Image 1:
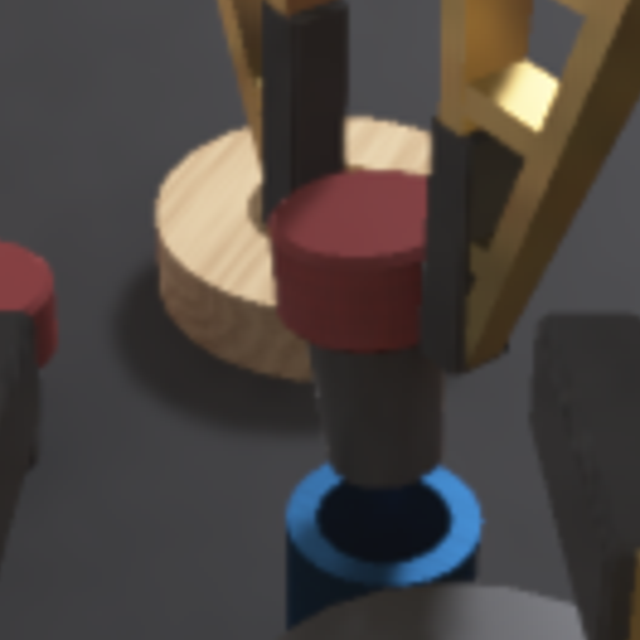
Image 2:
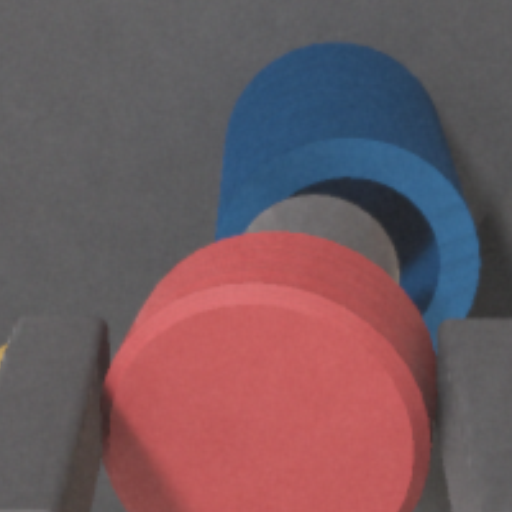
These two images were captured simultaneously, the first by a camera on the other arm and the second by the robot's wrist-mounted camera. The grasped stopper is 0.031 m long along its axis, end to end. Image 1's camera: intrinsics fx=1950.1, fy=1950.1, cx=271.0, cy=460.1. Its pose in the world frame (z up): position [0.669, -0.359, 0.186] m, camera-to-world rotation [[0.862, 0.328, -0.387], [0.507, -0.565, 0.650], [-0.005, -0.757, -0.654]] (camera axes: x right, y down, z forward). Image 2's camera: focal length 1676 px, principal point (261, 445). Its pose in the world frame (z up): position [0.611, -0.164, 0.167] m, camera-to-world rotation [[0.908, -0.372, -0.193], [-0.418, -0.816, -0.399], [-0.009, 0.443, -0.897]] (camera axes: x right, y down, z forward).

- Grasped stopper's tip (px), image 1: (385, 454)
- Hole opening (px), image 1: (383, 516)
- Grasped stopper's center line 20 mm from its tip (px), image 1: (374, 302)
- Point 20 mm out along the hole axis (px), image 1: (389, 380)
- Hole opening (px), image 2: (346, 268)
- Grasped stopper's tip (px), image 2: (316, 274)
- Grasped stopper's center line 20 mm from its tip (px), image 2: (282, 376)
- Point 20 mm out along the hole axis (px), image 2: (356, 363)
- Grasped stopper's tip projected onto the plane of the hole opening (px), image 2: (314, 246)
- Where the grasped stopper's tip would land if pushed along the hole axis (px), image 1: (383, 497)
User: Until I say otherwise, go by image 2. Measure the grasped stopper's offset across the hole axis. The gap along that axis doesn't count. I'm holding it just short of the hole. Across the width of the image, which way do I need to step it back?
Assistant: To the right.
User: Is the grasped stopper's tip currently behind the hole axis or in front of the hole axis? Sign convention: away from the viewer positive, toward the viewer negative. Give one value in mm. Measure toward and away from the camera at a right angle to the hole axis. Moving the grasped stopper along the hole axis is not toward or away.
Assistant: -2
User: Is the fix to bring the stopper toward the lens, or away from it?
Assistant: Away from the lens, 2 mm.
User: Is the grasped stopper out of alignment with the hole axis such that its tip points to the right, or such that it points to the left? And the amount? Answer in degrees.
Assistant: 7.8° right
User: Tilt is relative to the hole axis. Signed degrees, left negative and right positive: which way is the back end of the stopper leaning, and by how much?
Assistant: -7.8°
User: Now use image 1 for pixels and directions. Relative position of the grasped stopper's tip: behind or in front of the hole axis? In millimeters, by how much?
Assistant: 3 mm behind
